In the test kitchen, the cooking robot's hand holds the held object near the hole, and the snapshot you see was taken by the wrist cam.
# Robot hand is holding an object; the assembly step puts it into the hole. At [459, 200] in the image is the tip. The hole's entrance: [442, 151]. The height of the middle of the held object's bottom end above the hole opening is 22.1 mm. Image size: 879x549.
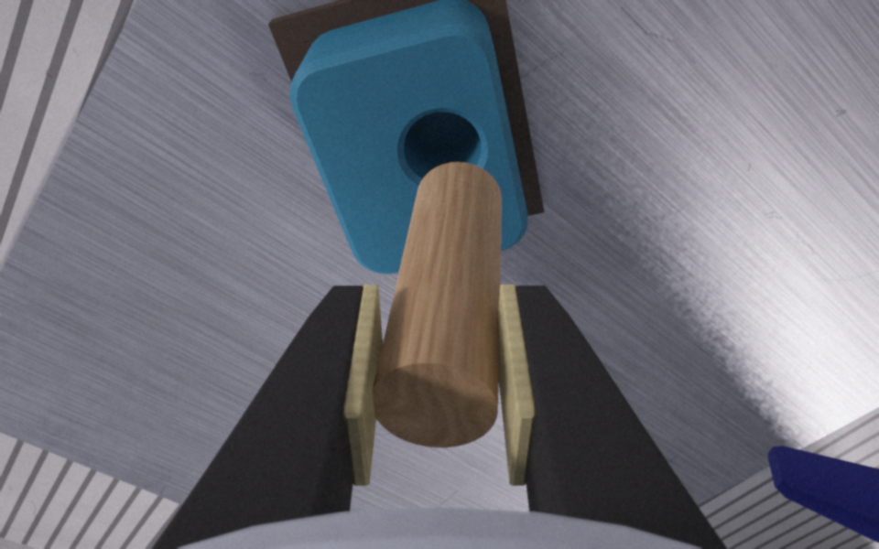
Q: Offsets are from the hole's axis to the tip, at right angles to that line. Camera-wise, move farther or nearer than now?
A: Nearer
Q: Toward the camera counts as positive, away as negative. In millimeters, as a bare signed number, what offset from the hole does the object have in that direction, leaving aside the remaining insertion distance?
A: -1.3
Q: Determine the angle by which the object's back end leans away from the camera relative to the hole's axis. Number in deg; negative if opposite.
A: 1
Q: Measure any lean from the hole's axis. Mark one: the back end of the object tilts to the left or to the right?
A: left
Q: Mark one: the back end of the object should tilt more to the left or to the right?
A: right
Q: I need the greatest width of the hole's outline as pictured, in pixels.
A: 78
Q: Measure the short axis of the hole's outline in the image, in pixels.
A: 72
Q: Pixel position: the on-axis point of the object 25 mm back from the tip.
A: [450, 269]
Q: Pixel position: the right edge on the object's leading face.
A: [501, 200]
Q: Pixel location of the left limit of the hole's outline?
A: [403, 153]
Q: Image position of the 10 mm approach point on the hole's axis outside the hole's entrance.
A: [442, 170]
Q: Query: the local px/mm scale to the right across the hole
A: 4.0
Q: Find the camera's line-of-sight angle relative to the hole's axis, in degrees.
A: 25
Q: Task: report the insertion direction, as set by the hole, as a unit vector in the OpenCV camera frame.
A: [0.00, -0.59, 0.81]
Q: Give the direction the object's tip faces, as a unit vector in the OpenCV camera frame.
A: [0.09, -0.61, 0.79]
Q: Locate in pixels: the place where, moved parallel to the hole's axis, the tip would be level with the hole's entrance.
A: [456, 156]
